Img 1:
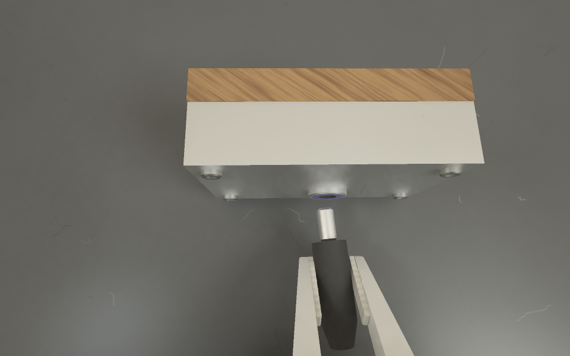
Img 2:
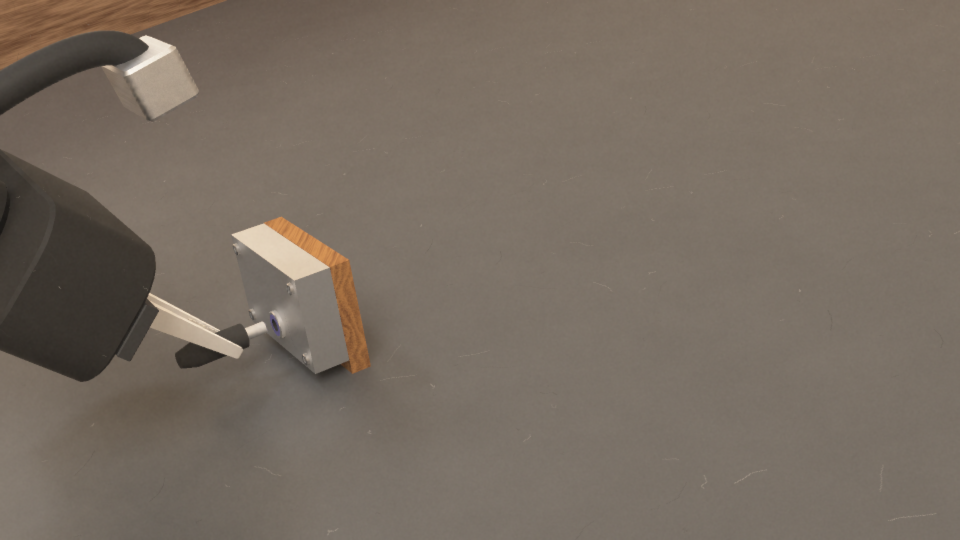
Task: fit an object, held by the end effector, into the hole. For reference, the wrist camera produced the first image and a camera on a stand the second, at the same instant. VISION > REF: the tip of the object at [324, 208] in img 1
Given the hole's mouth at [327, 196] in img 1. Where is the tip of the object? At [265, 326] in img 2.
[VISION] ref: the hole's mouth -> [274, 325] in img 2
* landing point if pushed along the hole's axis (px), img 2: [273, 323]
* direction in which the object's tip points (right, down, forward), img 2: [0.80, -0.32, 0.50]

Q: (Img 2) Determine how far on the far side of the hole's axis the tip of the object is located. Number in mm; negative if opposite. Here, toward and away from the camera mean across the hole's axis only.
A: 1
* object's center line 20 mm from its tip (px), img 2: [225, 342]
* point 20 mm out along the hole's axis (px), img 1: [330, 257]
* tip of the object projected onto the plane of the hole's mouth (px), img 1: [324, 196]
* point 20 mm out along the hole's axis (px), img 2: [233, 341]

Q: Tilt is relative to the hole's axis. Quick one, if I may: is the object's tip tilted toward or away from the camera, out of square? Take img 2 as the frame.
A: Away

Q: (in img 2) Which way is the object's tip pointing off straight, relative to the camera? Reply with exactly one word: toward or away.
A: away
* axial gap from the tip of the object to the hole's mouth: 4 mm
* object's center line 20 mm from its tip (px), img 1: [332, 270]

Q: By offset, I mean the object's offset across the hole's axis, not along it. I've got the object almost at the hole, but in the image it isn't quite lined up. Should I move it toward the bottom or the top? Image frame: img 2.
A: bottom

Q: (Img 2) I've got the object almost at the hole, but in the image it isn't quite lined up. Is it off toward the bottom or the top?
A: top
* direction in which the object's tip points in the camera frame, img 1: [-0.09, -0.96, 0.26]
